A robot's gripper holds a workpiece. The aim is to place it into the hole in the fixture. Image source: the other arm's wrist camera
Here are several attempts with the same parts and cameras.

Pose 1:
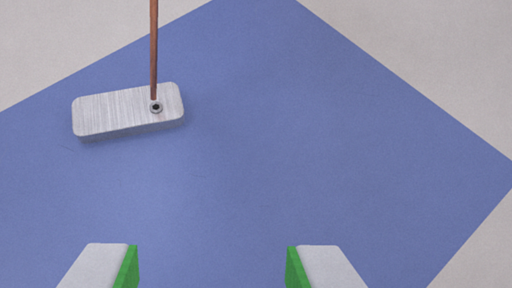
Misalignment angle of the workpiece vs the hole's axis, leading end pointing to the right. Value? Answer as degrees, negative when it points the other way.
-9.6
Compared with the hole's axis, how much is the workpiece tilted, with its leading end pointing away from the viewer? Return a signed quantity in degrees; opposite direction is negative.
-16.2

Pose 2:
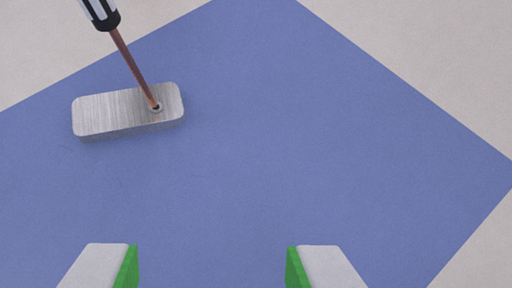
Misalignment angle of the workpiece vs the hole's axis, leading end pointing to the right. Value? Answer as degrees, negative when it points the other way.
+10.6

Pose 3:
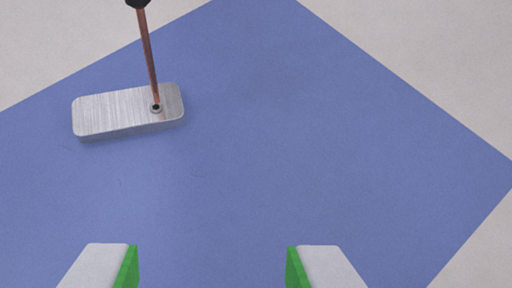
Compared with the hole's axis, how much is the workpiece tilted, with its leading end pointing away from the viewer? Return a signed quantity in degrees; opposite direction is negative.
-9.2

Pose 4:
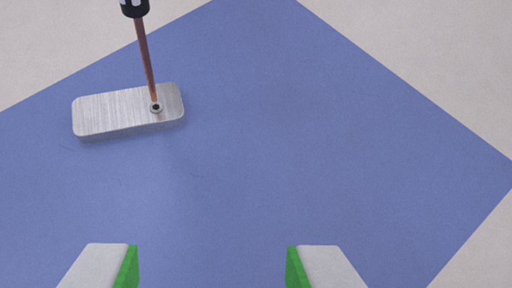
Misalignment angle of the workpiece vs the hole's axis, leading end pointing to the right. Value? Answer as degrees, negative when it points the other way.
0.0
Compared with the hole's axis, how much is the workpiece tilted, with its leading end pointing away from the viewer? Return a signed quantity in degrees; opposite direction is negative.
0.0

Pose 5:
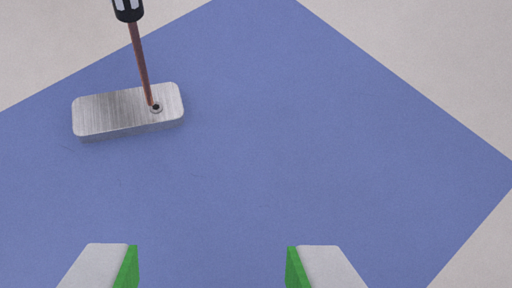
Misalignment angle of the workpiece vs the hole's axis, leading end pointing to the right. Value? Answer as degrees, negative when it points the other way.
0.0
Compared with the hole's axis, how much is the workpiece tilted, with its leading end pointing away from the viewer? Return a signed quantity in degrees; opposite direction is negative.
0.0
